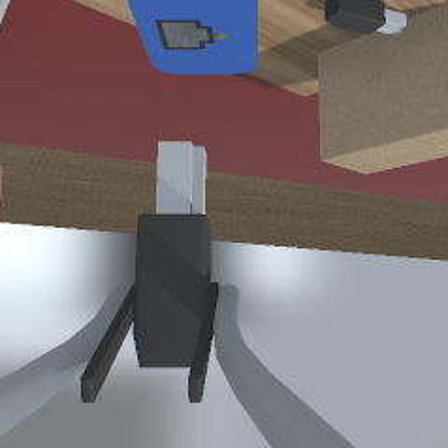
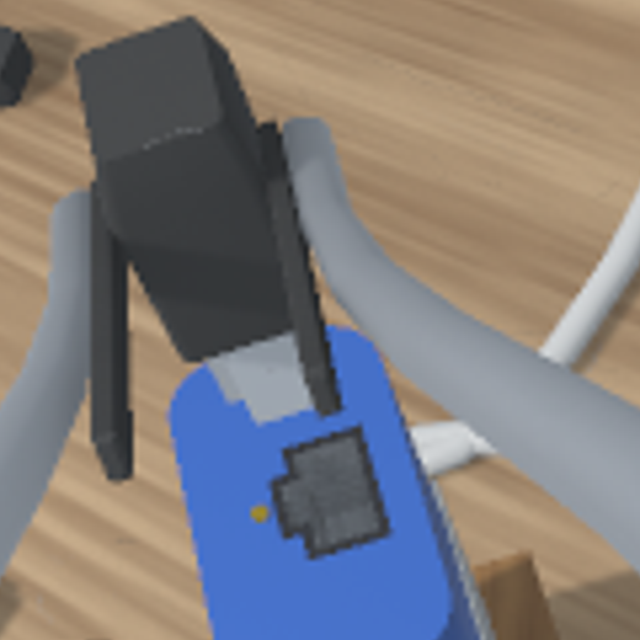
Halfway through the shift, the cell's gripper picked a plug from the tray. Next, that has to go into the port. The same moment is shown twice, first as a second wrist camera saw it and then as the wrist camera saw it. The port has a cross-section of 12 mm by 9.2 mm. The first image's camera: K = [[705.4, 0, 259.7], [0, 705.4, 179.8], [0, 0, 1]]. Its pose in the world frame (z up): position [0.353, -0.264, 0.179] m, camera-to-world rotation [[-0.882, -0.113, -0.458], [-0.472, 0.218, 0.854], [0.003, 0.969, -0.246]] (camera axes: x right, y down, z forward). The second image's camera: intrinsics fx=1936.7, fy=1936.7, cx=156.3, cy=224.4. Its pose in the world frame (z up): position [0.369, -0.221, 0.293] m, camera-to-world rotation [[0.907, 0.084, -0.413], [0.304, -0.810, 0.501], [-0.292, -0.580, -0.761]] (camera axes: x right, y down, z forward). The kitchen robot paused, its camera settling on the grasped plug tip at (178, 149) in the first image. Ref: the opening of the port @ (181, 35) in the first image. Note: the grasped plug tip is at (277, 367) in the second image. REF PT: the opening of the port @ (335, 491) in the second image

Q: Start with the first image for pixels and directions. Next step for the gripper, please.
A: It's lined up and straight, so guide it straight in.
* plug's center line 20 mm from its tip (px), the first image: (175, 245)
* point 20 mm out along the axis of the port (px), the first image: (178, 123)
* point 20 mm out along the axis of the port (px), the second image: (291, 396)
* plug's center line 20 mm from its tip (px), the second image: (223, 251)
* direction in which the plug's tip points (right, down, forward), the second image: [0.29, 0.58, 0.76]
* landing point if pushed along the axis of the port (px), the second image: (335, 491)
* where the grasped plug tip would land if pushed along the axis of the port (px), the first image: (181, 35)
